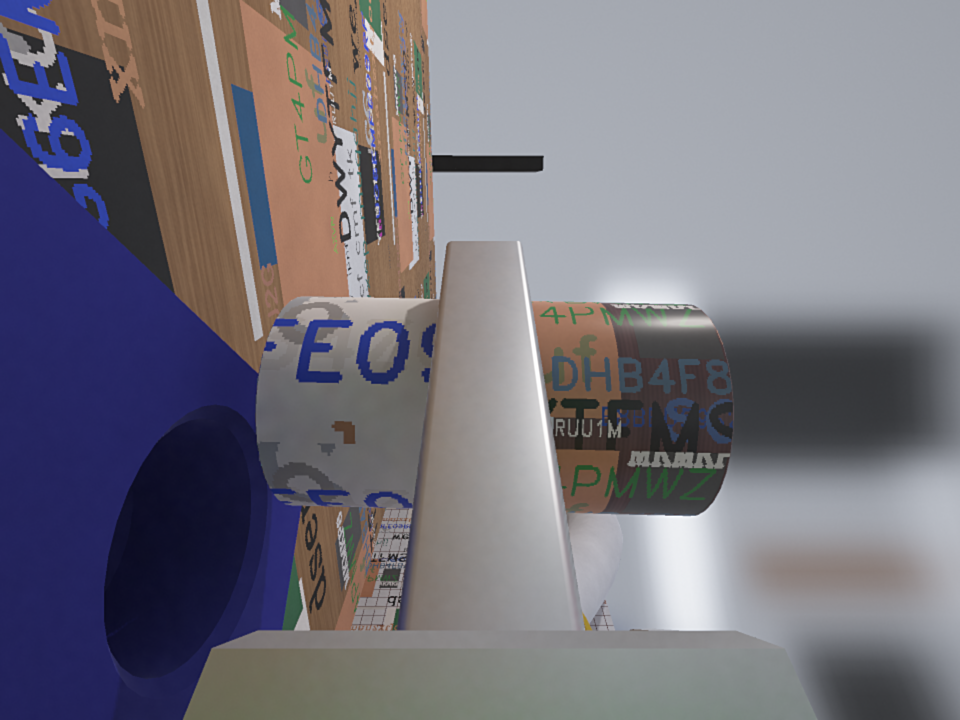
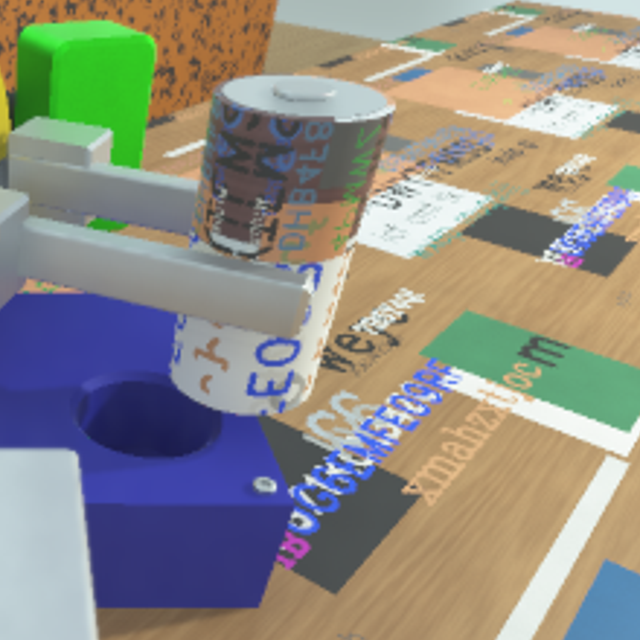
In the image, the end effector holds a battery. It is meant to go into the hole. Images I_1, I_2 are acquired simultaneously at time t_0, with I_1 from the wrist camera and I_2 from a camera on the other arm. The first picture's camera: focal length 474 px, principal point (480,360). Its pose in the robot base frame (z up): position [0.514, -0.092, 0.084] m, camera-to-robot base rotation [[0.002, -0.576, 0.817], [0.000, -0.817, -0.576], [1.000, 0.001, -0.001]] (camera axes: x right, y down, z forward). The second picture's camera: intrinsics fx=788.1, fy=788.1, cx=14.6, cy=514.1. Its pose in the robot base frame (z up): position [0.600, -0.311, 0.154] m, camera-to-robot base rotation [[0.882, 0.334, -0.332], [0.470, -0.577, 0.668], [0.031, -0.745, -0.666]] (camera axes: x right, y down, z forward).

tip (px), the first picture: (303,398)
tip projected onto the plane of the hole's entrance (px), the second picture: (230,412)
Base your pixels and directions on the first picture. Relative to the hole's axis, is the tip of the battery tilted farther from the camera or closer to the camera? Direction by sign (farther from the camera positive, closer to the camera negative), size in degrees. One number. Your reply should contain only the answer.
1
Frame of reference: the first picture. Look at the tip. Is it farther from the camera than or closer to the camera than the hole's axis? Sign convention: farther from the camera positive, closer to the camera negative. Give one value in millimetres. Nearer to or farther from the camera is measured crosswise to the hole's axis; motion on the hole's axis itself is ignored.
5
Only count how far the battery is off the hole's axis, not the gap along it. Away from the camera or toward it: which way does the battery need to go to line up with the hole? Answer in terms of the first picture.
toward
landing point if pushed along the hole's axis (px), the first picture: (240,398)
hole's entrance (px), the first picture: (208,536)
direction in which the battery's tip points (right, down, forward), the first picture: [-1.00, -0.02, 0.02]
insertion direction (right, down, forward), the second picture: [-0.03, 0.75, 0.67]
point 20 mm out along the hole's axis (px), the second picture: (157,338)
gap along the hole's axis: 10 mm
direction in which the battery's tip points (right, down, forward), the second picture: [-0.01, 0.75, 0.66]
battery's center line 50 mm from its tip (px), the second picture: (289,156)
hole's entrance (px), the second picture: (145,411)
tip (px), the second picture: (239,377)
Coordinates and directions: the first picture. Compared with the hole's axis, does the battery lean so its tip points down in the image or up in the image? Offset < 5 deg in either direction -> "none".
none
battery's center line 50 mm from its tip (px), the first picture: (613,406)
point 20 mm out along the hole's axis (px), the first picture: (348,537)
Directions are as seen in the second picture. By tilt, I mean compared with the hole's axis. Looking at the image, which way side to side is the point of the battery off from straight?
Right
